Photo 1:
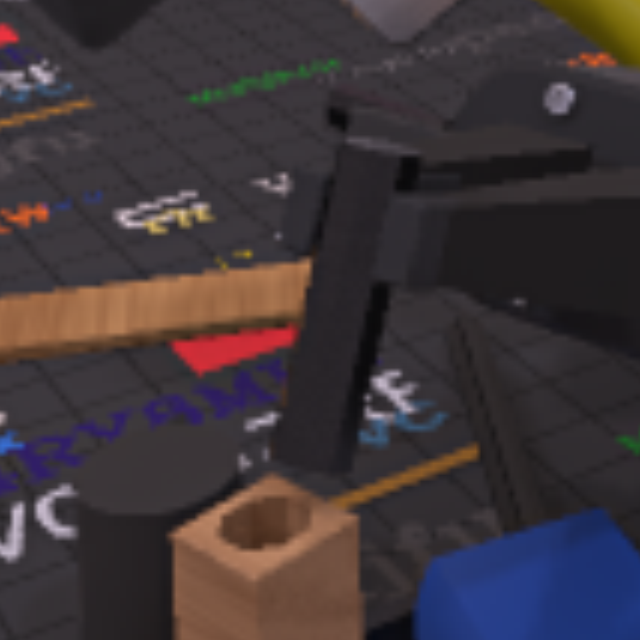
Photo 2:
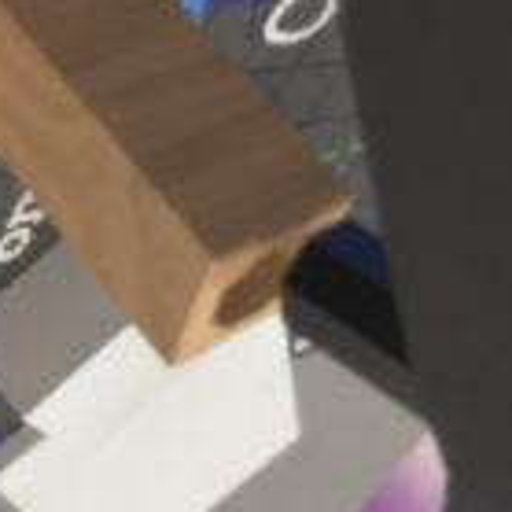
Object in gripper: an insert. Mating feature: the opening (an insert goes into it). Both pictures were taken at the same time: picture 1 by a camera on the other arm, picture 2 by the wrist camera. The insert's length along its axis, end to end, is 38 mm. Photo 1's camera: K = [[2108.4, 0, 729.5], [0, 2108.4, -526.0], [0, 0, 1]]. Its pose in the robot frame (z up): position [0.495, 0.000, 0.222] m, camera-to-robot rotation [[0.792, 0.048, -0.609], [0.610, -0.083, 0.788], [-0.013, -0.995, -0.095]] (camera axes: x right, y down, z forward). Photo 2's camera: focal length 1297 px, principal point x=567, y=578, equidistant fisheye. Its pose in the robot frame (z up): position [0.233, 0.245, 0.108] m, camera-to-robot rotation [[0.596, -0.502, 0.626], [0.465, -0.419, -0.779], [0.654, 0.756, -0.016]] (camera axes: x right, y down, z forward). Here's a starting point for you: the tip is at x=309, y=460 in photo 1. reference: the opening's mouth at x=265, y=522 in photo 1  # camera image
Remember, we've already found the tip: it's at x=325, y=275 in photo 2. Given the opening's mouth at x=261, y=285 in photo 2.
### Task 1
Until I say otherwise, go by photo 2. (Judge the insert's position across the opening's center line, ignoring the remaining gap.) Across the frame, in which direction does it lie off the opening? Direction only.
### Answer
right

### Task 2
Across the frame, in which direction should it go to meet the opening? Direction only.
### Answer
left

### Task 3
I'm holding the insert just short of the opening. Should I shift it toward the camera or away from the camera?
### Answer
I should shift it away from the camera.

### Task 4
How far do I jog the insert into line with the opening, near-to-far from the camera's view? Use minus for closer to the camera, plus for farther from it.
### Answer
+5 mm

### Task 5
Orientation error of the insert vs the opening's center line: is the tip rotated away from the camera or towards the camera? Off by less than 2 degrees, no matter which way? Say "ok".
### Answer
away
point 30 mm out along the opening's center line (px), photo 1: x=256, y=288
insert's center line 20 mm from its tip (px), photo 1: x=347, y=294
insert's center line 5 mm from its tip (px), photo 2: x=367, y=302
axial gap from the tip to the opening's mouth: 5 mm
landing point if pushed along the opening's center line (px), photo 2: x=289, y=233
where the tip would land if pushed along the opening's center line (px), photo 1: x=311, y=497

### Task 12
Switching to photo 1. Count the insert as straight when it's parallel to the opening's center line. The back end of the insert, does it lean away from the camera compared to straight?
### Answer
Yes

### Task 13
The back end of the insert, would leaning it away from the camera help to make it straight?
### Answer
No
